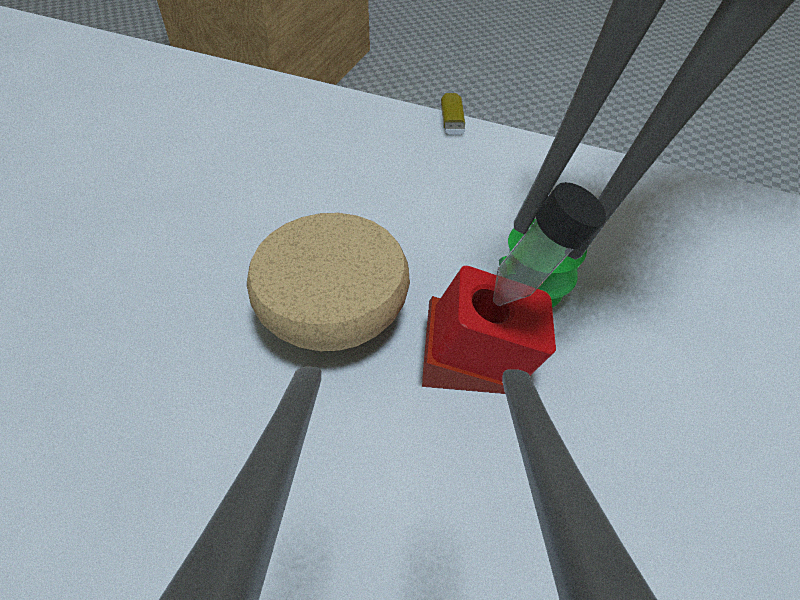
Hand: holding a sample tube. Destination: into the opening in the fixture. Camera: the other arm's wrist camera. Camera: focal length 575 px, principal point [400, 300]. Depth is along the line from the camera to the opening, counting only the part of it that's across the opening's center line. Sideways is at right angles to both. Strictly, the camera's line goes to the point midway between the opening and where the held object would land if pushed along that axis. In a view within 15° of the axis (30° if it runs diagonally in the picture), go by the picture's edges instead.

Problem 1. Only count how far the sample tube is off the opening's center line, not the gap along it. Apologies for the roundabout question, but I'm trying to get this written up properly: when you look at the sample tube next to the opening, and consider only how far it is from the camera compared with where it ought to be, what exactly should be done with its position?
Move it farther from the camera
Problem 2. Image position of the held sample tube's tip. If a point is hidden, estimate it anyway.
[497, 301]
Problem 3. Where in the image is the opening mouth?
[492, 303]
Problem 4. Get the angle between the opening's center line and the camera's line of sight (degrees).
47
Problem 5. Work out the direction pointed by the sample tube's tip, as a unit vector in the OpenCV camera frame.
[-0.36, 0.57, 0.74]
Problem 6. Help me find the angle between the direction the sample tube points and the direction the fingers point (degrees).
24
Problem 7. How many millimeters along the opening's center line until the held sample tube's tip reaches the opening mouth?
8.1 mm
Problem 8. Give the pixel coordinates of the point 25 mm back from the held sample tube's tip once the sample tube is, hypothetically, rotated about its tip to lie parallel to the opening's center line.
[526, 265]
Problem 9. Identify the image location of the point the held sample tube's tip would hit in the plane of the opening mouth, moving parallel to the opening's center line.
[488, 312]
